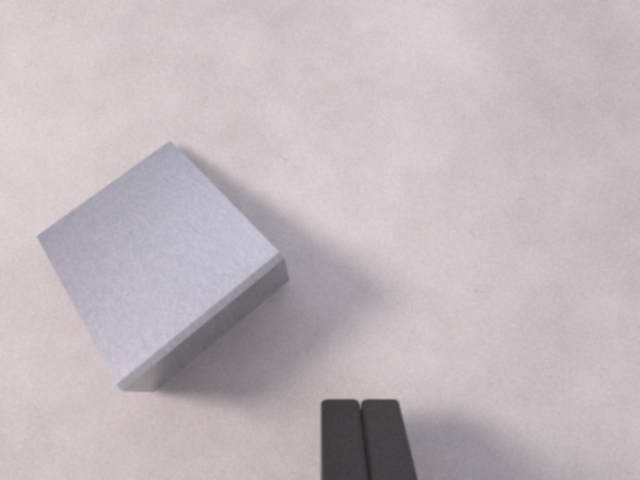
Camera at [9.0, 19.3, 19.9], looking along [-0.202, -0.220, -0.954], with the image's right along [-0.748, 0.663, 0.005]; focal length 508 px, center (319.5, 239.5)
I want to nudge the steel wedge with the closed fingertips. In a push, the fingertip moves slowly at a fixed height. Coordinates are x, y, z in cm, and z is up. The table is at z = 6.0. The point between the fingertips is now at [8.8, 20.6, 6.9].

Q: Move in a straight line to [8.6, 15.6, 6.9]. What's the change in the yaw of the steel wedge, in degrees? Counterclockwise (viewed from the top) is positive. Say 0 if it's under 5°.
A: 18
